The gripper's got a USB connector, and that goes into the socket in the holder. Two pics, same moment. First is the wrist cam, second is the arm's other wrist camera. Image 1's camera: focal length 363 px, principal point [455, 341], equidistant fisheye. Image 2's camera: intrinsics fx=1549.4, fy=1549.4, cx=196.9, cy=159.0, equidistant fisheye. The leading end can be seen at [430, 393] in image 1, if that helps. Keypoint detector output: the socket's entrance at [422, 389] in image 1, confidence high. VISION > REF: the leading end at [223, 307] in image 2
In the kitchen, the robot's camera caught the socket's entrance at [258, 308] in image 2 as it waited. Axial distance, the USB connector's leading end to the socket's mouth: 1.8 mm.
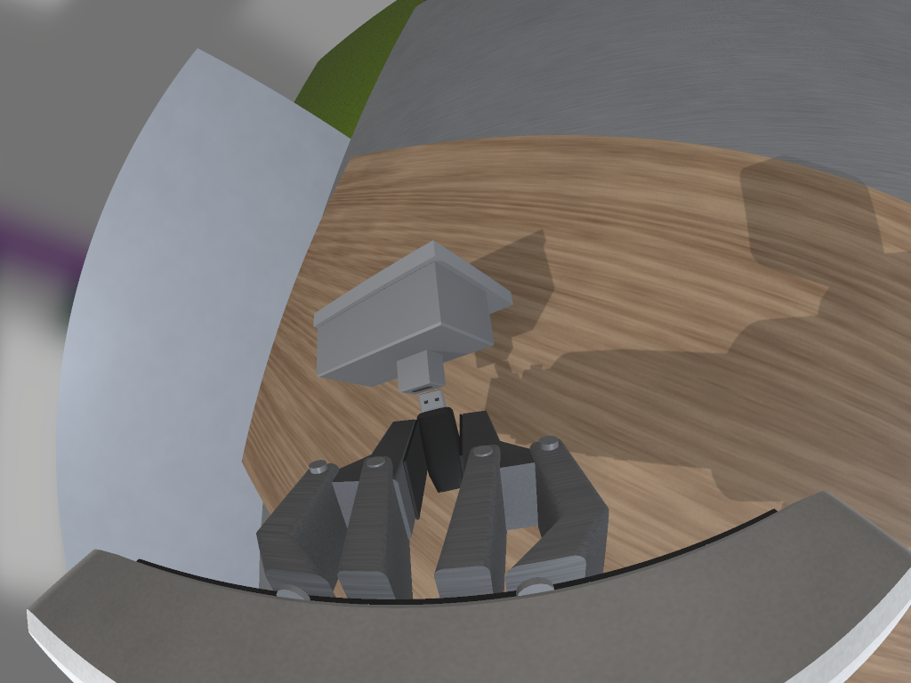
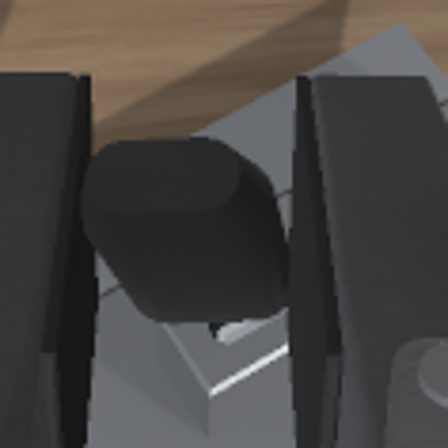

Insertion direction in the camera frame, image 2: [-0.01, 0.47, 0.88]
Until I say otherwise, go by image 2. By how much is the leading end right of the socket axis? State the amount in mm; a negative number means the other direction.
-2.7
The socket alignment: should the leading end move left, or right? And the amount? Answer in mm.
2.7 mm right
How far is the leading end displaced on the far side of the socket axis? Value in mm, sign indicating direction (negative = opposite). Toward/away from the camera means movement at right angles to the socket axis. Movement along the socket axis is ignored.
-0.9
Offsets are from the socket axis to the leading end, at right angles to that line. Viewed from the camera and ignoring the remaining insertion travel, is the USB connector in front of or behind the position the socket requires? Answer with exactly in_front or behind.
in_front
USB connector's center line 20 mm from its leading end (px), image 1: [443, 450]
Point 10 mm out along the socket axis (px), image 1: [424, 418]
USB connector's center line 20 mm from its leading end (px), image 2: [190, 235]
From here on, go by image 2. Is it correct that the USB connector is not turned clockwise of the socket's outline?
No
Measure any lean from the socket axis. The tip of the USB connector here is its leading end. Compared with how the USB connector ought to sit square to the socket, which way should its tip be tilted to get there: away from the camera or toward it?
Toward it
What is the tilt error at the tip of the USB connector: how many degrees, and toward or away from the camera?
10° away from the camera
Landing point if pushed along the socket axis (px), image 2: [223, 315]
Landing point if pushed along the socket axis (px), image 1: [429, 387]
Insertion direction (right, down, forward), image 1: [-0.11, -0.93, 0.35]
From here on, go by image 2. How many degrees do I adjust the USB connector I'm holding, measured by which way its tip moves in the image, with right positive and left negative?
-7°
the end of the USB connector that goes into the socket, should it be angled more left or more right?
left
